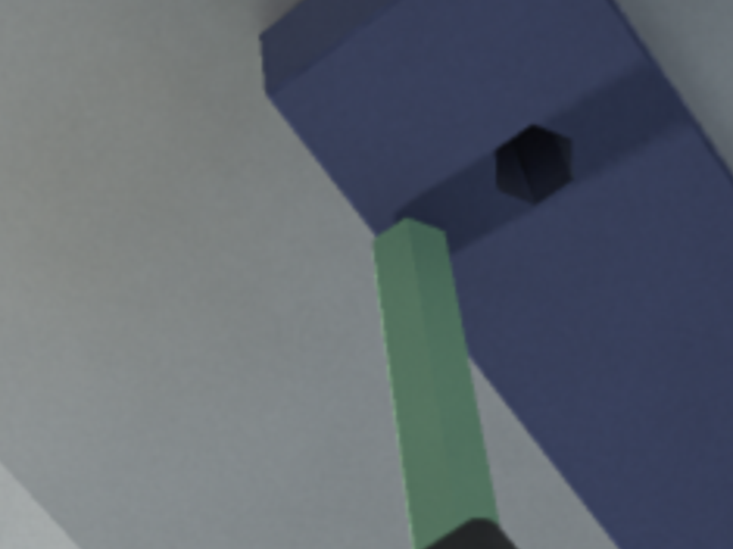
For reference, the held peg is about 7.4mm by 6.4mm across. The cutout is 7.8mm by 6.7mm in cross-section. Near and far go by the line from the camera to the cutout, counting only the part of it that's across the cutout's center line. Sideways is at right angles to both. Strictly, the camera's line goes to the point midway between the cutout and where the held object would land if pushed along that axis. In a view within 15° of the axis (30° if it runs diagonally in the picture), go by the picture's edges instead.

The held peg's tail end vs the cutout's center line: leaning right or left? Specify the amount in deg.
left, 2°

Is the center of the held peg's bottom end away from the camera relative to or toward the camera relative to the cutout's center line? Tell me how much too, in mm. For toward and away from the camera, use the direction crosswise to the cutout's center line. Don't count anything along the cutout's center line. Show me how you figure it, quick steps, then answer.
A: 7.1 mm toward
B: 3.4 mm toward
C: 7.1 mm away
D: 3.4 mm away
Leading end at (409, 253), cutout at (534, 164)
Gap along the axis ≈ 2.2 mm
Pushed straight in, it lands at (407, 244)
Its miss has a component of 34.7 px away from the camera
Scale that way ≈ 10.22 px/mm
Offset = 34.7 / 10.22 = 3.4 mm
=> D

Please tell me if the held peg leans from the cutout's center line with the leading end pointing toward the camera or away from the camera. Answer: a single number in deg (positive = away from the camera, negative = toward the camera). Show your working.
Leading end at (409, 253)
30 mm back along its center line: (441, 449)
If it were straight, that would be at (443, 404)
The difference has a component of 43.8 px away from the camera
At about 11.13 px/mm, that's 43.8 / 11.13 = 3.9 mm
Its tail end leans asin(3.9 / 30) = 7° that way, so its leading end points toward the camera
=> -7
